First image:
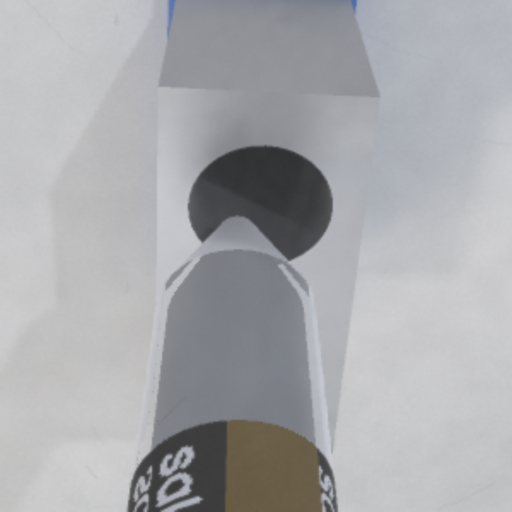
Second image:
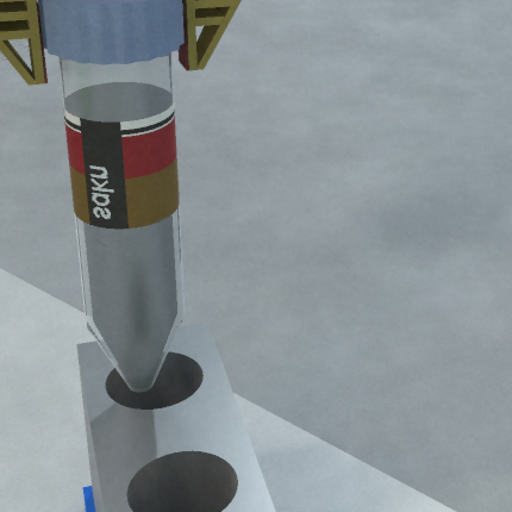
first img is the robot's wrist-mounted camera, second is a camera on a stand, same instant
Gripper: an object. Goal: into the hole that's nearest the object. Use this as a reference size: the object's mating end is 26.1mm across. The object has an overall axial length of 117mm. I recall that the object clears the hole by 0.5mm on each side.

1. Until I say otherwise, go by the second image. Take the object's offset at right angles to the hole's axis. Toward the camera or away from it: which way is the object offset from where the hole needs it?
Toward
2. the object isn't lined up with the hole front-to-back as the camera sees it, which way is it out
forward, toward the camera
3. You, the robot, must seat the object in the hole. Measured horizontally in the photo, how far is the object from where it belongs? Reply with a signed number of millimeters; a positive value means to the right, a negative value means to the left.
-3.8 mm
